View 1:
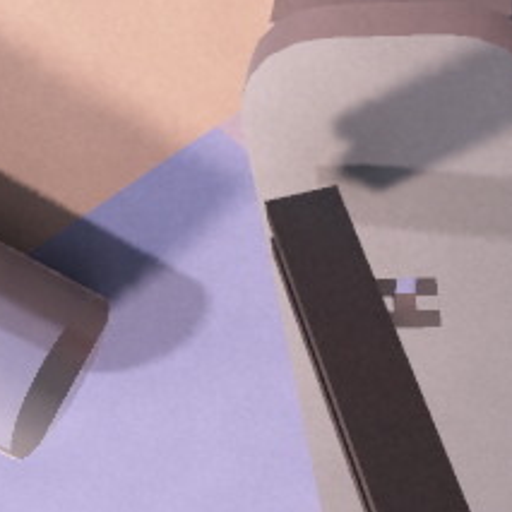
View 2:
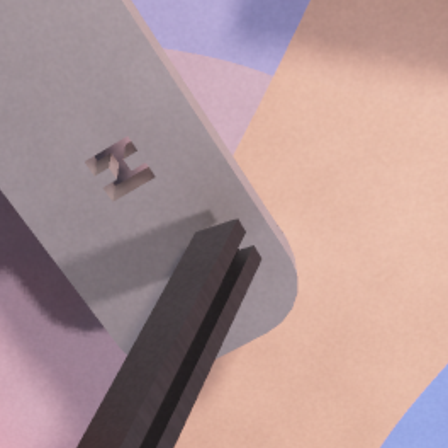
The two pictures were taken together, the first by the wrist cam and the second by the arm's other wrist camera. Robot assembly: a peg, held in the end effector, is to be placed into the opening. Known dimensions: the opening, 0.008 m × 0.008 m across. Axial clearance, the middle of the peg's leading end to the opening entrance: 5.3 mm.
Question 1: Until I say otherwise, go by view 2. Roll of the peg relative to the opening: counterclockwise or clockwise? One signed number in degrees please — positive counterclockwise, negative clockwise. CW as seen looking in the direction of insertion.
-2

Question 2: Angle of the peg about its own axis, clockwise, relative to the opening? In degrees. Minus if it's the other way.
2

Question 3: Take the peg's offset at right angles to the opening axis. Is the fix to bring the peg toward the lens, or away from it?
Toward the lens, 9.8 mm.

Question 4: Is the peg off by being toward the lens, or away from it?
Away from the lens, 9.8 mm.

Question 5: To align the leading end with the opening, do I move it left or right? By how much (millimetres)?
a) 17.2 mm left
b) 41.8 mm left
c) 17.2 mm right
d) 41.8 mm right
a

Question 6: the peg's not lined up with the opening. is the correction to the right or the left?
to the left

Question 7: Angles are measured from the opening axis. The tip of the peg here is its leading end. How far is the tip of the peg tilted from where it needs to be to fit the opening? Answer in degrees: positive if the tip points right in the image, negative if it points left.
+17°

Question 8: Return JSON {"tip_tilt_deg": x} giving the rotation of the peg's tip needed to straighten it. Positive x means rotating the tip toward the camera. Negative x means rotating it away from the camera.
{"tip_tilt_deg": -10}

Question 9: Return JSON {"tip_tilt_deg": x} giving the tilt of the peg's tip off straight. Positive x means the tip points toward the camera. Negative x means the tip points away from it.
{"tip_tilt_deg": 10}
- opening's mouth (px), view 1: (404, 303)
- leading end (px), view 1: (304, 220)
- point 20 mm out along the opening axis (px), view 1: (393, 431)
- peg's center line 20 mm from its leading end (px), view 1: (353, 348)
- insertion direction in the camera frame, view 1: [0.00, -0.70, 0.71]
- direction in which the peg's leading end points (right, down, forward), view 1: [-0.34, -0.68, 0.66]
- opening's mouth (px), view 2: (120, 169)
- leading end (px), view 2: (228, 245)
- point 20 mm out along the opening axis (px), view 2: (111, 227)
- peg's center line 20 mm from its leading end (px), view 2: (188, 324)
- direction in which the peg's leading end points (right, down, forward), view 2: [0.37, -0.59, 0.72]
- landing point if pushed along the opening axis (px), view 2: (227, 230)
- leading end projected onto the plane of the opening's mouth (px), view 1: (309, 188)
